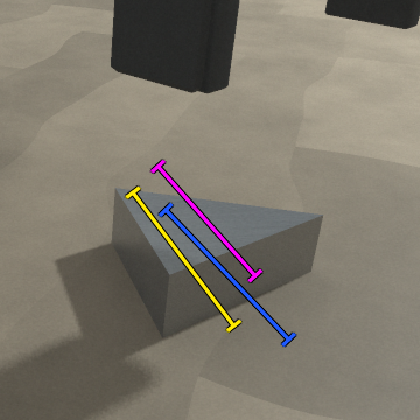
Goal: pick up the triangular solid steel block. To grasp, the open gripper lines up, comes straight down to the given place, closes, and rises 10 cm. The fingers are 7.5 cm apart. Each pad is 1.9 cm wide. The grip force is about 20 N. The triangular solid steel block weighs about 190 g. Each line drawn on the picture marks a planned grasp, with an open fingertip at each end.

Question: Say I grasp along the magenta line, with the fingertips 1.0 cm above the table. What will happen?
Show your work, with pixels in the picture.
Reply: Open fingertips: (158, 166) and (255, 275)
Way in: a finger hits the triangular solid steel block at (226, 253).
Answer: A finger hits the triangular solid steel block on the way in.
